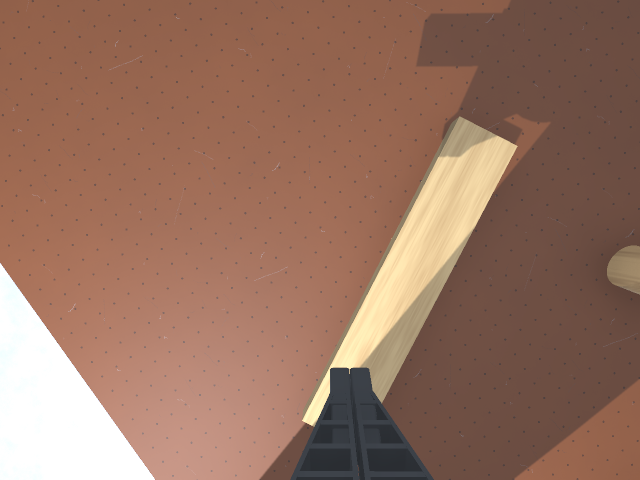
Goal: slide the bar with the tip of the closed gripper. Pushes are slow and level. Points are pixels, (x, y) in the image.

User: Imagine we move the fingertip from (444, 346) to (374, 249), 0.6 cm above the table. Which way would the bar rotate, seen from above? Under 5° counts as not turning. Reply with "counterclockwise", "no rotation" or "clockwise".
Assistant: clockwise
